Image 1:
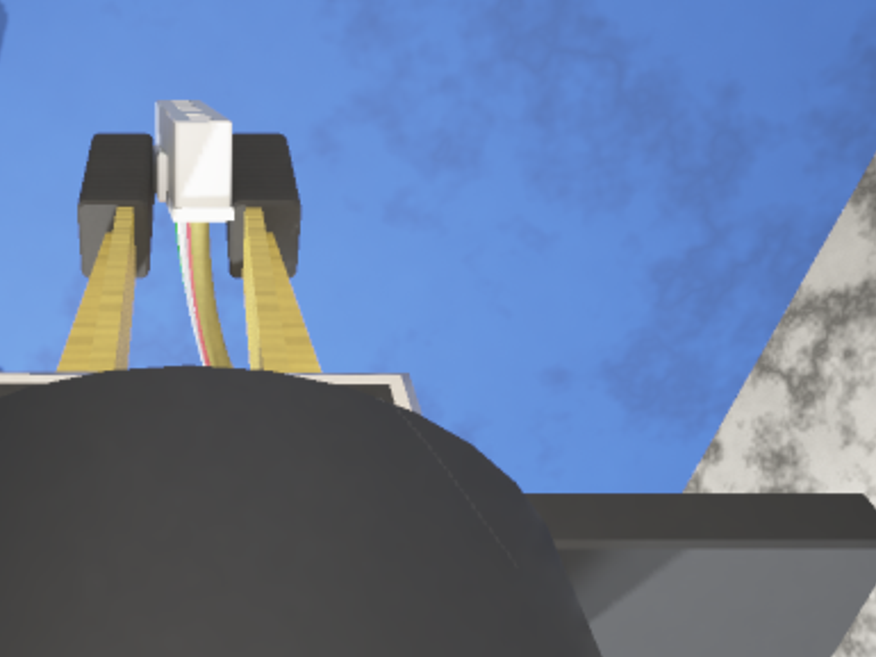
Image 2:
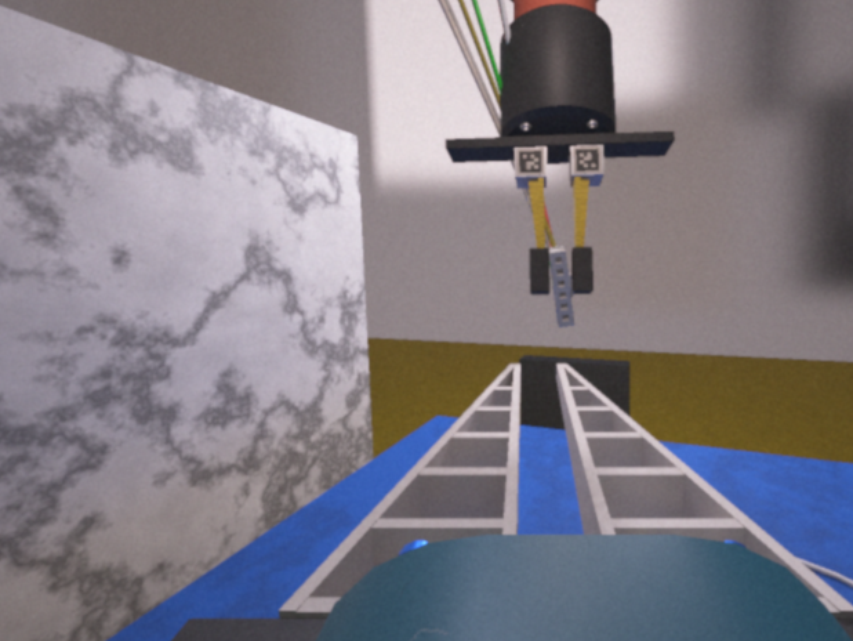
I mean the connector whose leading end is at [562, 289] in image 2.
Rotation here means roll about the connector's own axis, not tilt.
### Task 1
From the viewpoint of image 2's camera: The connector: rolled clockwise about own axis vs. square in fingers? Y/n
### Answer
No
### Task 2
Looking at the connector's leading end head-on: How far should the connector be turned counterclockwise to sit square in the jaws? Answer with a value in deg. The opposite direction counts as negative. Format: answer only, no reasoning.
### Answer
-6
